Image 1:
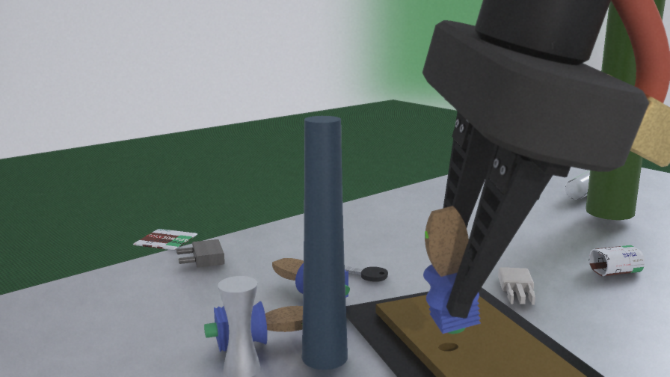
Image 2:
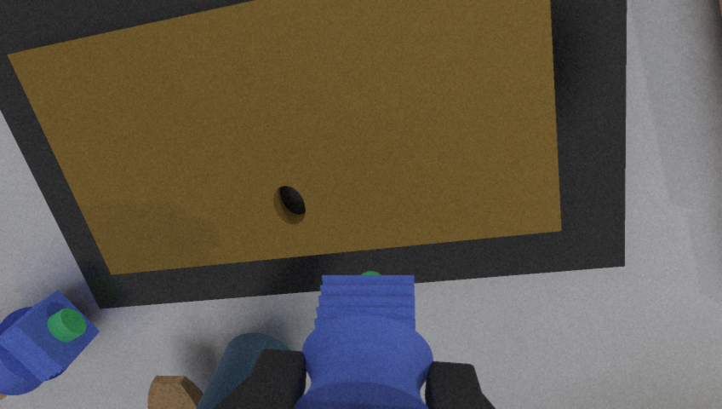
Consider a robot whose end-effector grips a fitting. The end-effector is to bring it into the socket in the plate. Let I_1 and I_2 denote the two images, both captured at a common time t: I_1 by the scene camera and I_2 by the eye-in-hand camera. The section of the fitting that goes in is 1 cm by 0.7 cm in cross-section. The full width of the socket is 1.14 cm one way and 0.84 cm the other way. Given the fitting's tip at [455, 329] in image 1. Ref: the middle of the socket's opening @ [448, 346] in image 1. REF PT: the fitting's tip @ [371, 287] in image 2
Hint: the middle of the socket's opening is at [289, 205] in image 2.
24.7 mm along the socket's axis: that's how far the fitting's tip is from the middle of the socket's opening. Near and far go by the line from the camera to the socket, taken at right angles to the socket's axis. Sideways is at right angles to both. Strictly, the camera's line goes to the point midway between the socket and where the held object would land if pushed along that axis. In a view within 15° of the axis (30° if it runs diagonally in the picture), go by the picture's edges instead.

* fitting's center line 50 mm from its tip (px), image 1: [446, 240]
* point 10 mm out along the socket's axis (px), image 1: [449, 330]
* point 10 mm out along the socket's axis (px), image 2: [278, 223]
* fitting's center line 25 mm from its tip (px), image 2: [365, 387]
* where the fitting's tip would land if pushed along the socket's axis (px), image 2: [384, 231]
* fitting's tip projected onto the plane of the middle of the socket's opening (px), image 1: [453, 373]
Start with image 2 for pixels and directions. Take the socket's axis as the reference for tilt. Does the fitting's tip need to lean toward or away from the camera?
It needs to lean away from the camera.
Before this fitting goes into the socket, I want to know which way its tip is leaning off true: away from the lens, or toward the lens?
Toward the lens
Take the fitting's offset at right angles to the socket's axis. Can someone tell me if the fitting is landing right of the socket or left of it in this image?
It's landing right of it.
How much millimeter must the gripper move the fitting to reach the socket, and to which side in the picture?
25.5 mm to the left
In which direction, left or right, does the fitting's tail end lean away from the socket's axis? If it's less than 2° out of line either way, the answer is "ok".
right
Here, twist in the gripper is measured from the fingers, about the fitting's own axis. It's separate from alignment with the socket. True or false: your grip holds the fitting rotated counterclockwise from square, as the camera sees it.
True
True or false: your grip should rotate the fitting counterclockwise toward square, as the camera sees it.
False
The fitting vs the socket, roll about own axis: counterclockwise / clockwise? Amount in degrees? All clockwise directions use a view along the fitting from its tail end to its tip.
clockwise, 9°
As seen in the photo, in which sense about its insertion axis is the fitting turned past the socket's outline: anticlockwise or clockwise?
clockwise
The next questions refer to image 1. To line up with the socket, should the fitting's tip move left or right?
left
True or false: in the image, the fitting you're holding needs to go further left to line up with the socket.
True
